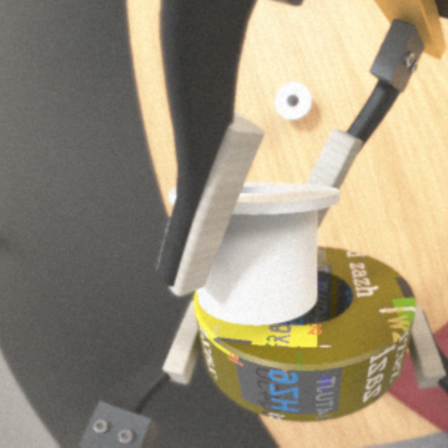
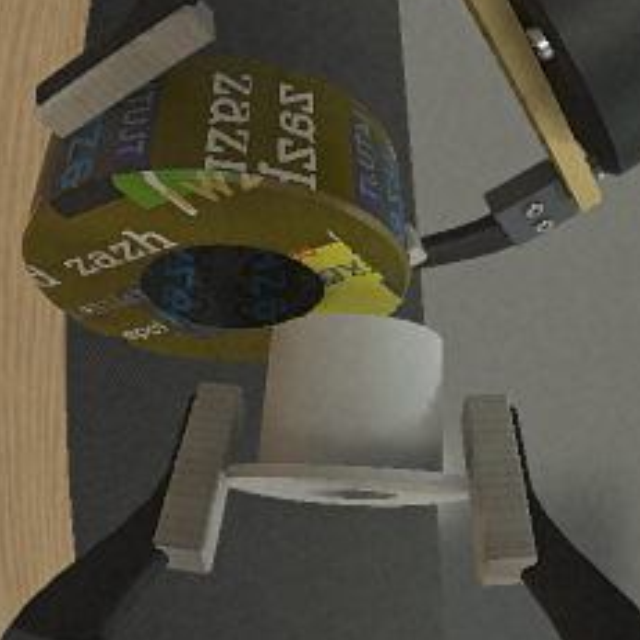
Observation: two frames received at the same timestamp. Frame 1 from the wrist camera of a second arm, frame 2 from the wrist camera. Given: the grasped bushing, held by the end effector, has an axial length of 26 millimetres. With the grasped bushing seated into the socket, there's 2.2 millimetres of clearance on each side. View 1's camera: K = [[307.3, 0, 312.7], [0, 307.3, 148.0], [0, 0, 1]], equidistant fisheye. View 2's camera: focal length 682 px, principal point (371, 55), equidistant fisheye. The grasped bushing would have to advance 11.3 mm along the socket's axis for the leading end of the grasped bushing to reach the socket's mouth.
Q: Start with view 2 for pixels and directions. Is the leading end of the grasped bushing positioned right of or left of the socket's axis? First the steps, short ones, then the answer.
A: Leading end at (356, 343), socket at (232, 291)
Gap along the axis ≈ 11.3 mm
Pushed straight in, it lands at (352, 285)
Its miss has a component of 120.5 px right
Scale that way ≈ 5.72 px/mm
Offset = 120.5 / 5.72 = 21.1 mm
Answer: Right

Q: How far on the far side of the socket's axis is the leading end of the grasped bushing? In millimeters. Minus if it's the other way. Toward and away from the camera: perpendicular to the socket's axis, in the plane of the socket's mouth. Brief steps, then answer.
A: View 2: leading end at (356, 343), socket at (232, 291)
View 1: leading end at (257, 295), socket at (299, 292)
Let g be the gap along the axis, d the offset away from view 2's camera, and s the offset to the right in view 2
s ≈ 21.1 mm
In view 2 it looks 8.1 mm out along the axis: 0.89 g + 0.45 d - 0.04 s = 8.1
In view 1 it looks -10.1 mm across the axis (right is positive): -0.82 d - 0.57 s = -10.1
Solving: g = 11.2 mm, d = -2.3 mm
Answer: -2.3

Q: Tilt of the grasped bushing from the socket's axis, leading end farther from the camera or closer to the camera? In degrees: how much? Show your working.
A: Leading end at (356, 343)
20 mm back along its center line: (350, 459)
If it were straight, that would be at (366, 457)
The difference has a component of 2.4 px farther from the camera
At about 1.48 px/mm, that's 2.4 / 1.48 = 1.6 mm
Its rear end leans asin(1.6 / 20) = 5° that way, so its leading end points closer to the camera
Answer: 5° closer

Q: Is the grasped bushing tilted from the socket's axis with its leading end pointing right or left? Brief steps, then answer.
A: Leading end at (356, 343)
20 mm back along its center line: (350, 459)
If it were straight, that would be at (366, 457)
The difference has a component of 14.5 px left
At about 6.51 px/mm, that's 14.5 / 6.51 = 2.2 mm
Its rear end leans asin(2.2 / 20) = 6° that way, so its leading end points right
Answer: Right
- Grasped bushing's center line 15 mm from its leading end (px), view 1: (255, 236)
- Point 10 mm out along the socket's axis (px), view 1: (299, 265)
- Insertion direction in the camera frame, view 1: [-0.01, 0.99, 0.11]
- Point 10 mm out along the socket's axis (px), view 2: (230, 342)
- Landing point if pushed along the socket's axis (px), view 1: (260, 329)
